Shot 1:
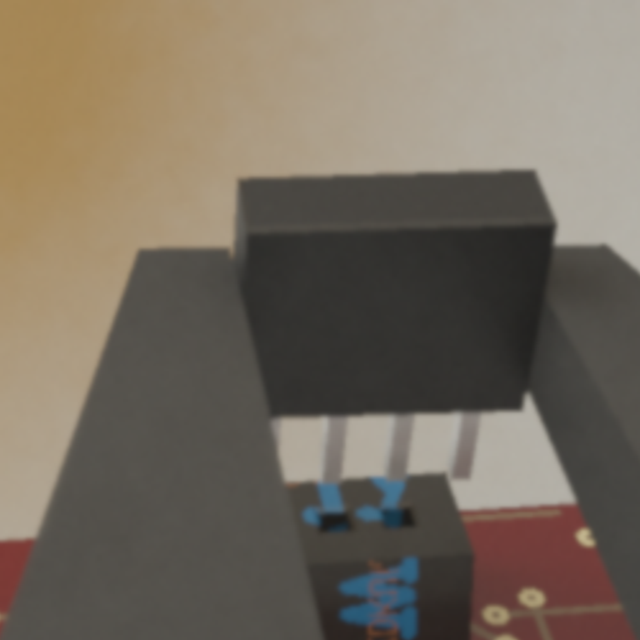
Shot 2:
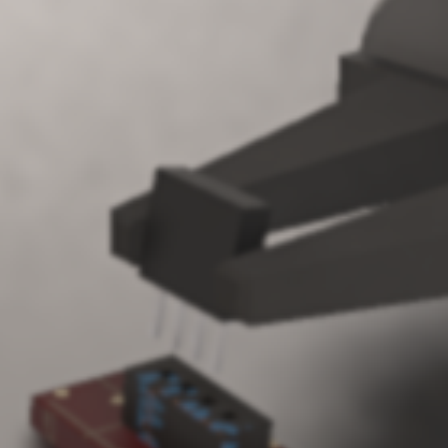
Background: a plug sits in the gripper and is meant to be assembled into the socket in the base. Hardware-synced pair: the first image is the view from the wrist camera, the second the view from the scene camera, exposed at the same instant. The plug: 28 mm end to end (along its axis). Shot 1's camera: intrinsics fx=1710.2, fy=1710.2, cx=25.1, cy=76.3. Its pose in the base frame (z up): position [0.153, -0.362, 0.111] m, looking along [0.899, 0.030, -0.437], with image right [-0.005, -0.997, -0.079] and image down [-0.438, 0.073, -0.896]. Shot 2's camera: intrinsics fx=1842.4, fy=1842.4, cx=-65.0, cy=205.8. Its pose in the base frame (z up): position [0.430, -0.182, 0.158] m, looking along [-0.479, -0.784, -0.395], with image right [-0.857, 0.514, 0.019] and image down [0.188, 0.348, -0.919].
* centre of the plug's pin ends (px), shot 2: (183,354)
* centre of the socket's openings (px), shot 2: (197,393)
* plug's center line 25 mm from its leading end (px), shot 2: (209,204)
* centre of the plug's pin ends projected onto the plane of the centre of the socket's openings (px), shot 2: (181,380)
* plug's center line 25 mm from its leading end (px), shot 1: (390,231)
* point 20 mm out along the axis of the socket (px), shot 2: (207,278)
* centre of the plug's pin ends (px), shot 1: (362,475)
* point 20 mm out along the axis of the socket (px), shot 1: (301,314)
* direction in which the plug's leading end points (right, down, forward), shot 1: [0.03, 0.82, 0.57]
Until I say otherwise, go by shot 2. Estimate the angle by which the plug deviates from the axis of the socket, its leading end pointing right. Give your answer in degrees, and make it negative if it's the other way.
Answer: -5
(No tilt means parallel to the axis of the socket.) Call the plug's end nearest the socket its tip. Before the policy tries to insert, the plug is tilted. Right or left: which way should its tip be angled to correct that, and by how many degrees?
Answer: Right, 5 degrees
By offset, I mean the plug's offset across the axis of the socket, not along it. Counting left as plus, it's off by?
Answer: 2.7 mm
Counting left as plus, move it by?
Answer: -2.7 mm
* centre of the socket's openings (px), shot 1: (303,521)
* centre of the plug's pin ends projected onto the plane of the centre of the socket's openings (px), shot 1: (361,521)
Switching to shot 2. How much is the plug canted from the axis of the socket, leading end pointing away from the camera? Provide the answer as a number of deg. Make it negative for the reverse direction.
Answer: -8
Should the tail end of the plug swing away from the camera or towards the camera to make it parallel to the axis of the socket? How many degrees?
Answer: towards, 8 degrees
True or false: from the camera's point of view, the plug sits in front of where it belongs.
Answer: False
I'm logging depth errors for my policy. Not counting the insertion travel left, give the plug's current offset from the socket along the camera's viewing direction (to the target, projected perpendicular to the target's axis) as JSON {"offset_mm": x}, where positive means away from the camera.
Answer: {"offset_mm": 3.8}
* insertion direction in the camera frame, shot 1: [0.08, 0.90, 0.44]
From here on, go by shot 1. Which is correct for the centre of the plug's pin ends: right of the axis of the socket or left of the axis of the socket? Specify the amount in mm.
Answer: right, 4.6 mm
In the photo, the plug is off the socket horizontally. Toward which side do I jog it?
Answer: The left side
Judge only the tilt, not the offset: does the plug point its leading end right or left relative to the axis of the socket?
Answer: left
